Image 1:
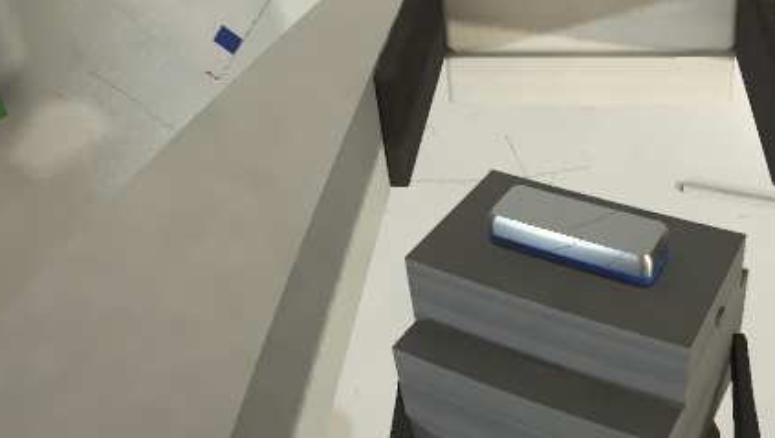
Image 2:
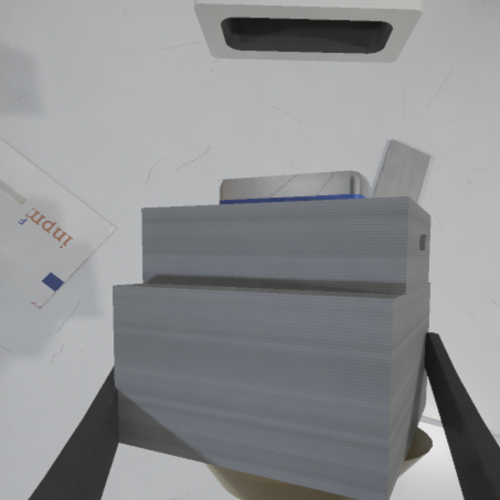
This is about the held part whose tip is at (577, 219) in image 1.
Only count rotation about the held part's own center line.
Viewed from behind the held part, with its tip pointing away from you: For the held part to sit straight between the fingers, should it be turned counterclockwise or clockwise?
clockwise
